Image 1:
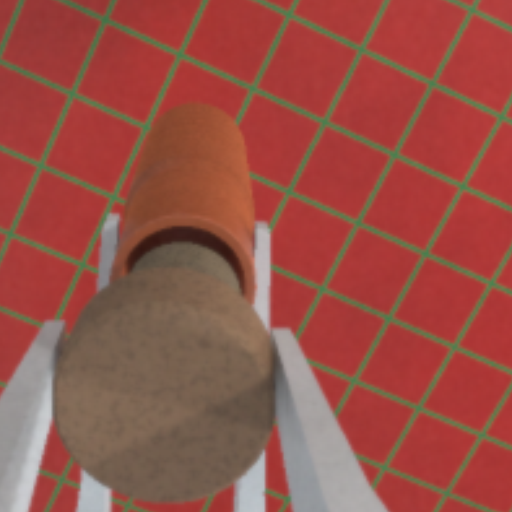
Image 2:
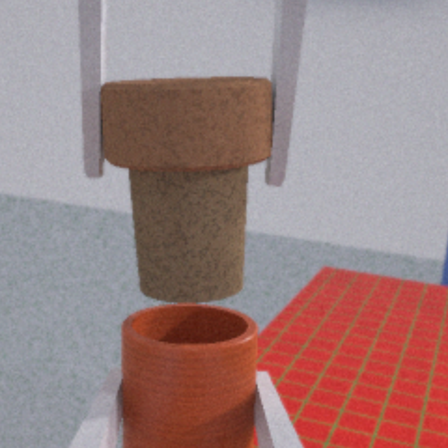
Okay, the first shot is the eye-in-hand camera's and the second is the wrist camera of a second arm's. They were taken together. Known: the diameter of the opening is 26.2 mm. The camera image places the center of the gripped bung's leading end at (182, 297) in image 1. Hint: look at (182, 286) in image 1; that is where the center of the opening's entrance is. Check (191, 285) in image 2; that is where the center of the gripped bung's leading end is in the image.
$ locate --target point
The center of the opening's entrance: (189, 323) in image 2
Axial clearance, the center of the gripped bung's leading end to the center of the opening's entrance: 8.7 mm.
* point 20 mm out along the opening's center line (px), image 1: (179, 322)
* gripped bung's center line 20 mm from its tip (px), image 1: (174, 340)
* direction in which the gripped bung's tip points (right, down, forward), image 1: [0.06, -0.29, 0.96]
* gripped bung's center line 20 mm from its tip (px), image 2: (189, 197)
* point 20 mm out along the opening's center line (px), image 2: (191, 236)
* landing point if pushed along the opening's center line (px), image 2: (190, 322)
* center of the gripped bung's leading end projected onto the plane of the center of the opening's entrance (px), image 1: (184, 282)

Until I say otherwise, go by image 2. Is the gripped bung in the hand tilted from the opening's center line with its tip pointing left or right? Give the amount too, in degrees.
2.3 deg right

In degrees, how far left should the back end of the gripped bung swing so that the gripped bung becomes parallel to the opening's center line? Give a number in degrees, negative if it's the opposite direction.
-2.3

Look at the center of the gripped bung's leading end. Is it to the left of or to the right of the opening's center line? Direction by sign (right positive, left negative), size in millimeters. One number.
0.2

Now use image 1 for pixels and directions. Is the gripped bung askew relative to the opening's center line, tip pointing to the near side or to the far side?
near side

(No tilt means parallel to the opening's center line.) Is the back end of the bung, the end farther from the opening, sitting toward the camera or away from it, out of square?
Away from it
